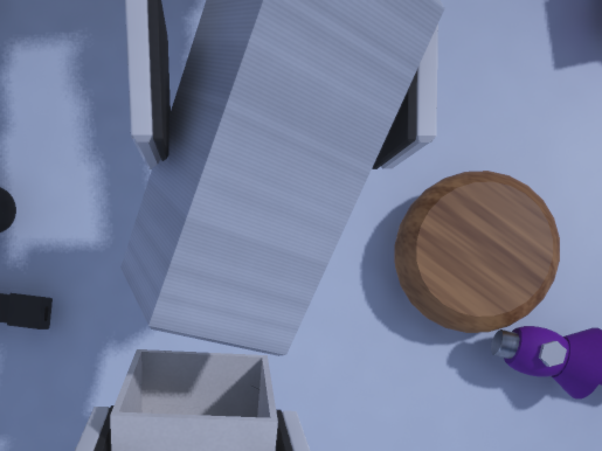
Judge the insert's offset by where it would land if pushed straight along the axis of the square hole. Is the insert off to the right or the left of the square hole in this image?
The left
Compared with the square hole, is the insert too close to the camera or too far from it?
Too close
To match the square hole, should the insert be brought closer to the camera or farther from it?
Farther
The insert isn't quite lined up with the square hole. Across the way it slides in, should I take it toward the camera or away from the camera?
away
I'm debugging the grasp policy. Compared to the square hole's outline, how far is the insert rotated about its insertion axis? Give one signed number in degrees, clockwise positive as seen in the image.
-20°
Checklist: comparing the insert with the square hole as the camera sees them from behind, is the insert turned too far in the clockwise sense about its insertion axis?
No
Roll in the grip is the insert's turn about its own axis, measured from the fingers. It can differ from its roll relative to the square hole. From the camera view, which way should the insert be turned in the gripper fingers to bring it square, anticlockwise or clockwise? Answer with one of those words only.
clockwise
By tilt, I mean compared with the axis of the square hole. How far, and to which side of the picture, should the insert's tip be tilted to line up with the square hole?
18° to the right
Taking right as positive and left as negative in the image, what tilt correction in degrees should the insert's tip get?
18°
